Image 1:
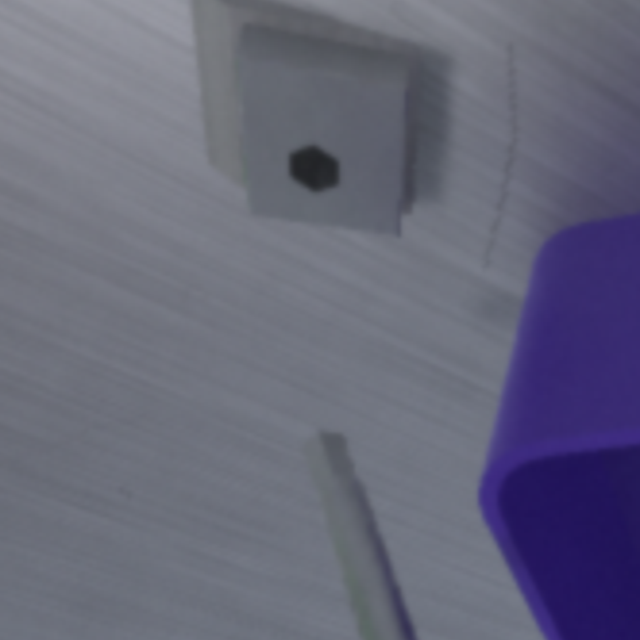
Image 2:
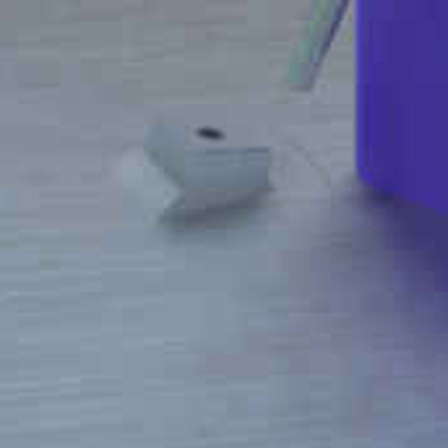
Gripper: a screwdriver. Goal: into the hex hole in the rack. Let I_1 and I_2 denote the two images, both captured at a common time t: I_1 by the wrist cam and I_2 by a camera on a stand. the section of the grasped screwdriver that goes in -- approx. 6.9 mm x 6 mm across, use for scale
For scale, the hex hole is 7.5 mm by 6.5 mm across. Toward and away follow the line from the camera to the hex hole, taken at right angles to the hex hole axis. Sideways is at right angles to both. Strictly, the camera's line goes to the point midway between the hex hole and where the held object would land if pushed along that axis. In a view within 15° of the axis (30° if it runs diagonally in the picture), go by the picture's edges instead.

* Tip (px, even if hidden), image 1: (325, 445)
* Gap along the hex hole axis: 24.6 mm

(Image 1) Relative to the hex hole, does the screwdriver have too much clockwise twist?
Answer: No.

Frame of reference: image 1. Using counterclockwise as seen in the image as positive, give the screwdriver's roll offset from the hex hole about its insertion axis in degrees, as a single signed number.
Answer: 16
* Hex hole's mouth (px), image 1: (314, 169)
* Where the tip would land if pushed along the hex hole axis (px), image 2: (275, 190)

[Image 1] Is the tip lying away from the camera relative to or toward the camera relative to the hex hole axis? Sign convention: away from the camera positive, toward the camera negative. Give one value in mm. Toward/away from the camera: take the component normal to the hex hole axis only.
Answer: 30.0

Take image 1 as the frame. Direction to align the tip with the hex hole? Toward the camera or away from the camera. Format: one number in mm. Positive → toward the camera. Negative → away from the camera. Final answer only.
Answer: 30.0
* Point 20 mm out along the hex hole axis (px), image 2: (225, 53)
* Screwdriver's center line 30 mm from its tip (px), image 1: (374, 595)
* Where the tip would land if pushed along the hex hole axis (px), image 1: (333, 342)
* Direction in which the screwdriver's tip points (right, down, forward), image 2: [-0.39, 0.92, 0.08]
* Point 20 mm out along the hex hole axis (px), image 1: (305, 249)
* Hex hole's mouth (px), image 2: (211, 133)
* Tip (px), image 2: (295, 87)
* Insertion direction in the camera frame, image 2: [-0.18, 0.96, 0.22]

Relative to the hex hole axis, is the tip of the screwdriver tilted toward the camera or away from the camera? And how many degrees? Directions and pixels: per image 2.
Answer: Toward, 8°

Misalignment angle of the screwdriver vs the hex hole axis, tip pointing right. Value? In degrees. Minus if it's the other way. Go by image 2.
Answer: -13

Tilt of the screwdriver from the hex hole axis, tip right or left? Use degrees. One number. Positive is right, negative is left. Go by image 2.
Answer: -13
